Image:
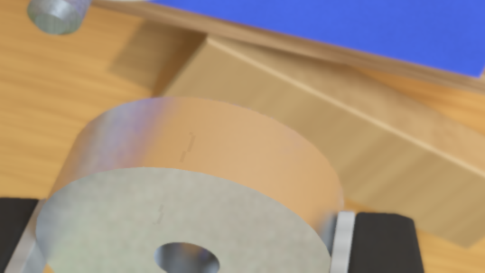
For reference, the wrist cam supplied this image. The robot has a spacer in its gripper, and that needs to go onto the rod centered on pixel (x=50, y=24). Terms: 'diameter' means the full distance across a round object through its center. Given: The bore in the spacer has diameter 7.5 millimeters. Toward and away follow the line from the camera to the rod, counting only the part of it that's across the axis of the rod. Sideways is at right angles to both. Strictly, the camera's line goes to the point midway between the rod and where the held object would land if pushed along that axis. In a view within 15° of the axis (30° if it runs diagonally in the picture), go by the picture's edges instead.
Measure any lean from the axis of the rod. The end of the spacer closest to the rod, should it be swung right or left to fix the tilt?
It should be swung left.
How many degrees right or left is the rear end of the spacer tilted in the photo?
3° left.
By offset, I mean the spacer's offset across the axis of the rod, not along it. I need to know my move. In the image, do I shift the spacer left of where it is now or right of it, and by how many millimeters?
Left of it, 24.8 mm
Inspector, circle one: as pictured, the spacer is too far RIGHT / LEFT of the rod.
Right
